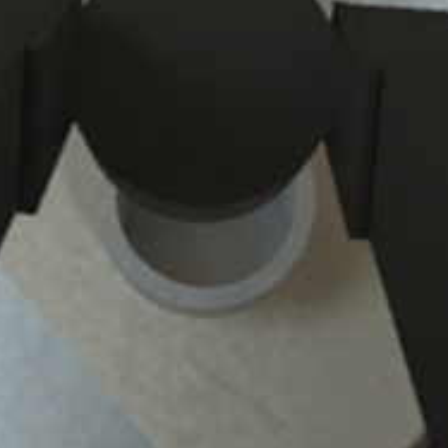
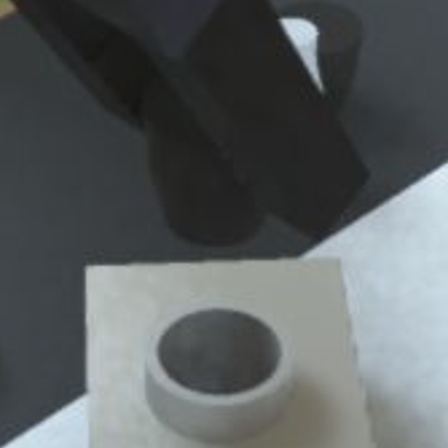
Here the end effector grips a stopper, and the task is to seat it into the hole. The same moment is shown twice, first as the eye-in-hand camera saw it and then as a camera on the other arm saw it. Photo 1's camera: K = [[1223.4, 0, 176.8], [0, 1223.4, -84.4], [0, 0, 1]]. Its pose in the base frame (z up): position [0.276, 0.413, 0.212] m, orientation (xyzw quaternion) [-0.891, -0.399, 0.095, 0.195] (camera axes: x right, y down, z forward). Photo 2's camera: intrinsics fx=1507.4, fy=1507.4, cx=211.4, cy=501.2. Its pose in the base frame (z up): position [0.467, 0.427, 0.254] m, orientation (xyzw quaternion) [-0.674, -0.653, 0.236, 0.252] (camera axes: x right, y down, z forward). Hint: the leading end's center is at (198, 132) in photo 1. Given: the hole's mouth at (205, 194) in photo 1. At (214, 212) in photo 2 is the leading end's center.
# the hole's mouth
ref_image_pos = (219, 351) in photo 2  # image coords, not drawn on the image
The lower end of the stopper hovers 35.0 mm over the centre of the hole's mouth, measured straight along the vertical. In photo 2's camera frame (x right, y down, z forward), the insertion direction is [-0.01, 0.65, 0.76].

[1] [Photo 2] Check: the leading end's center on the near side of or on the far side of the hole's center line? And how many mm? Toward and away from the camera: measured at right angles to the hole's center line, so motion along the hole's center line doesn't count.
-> Far side, 0.1 mm
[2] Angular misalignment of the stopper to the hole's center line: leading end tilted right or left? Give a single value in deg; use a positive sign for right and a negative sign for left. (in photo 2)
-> -1
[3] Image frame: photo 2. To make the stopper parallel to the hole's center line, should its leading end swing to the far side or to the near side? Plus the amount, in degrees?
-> Near side, 1°
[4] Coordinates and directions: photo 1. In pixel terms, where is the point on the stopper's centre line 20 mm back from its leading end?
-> (201, 78)
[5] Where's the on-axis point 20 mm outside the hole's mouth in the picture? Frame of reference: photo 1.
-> (206, 158)
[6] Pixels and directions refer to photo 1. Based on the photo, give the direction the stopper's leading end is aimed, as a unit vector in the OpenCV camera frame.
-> [0.00, 0.42, 0.91]
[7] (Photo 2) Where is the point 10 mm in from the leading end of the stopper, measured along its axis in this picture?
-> (216, 167)
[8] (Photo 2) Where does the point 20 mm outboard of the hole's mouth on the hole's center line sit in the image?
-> (220, 275)
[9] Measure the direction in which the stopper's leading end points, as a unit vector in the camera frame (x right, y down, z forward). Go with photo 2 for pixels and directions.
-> [-0.02, 0.64, 0.77]
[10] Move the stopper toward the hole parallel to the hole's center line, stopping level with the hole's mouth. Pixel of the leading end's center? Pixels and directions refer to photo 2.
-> (212, 350)
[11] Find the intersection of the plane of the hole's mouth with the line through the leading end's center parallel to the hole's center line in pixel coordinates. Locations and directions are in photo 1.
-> (197, 199)
